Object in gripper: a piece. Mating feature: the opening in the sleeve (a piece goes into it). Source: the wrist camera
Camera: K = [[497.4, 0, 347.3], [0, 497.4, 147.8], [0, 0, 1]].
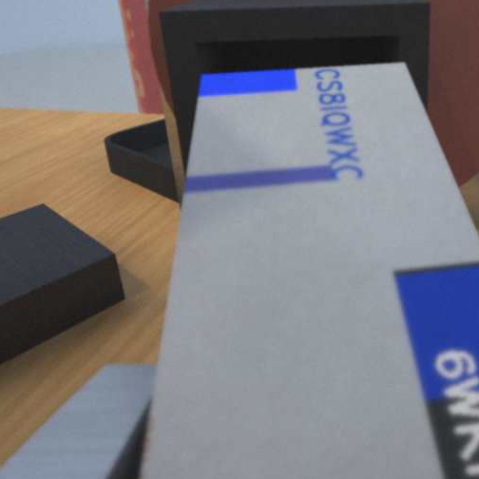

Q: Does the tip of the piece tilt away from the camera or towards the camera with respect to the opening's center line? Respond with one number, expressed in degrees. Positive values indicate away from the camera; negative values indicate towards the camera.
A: -19
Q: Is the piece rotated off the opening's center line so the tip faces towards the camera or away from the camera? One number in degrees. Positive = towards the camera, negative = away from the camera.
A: 19
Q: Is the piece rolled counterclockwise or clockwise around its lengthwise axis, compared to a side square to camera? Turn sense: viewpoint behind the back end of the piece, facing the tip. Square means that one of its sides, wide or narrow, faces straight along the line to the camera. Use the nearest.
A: Clockwise
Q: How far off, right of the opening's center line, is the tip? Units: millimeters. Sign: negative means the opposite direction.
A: 1.6
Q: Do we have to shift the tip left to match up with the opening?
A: Yes
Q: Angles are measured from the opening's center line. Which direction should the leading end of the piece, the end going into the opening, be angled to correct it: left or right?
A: right
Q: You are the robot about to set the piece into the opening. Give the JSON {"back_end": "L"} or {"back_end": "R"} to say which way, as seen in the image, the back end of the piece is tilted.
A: {"back_end": "R"}
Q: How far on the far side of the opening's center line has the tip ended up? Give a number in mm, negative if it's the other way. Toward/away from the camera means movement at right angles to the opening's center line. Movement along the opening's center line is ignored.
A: -1.4
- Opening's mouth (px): (301, 100)
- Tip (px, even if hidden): (307, 112)
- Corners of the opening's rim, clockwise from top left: (194, 42), (399, 35), (398, 153), (211, 161)
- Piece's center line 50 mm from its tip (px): (336, 341)
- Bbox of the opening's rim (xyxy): [194, 35, 399, 161]
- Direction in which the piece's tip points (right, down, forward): [-0.14, -0.65, 0.75]
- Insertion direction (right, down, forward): [-0.04, -0.35, 0.93]
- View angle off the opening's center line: 15°
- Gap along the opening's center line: 13.5 mm
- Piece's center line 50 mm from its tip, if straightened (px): (293, 241)
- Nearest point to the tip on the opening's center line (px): (298, 118)
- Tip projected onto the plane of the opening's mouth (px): (309, 96)
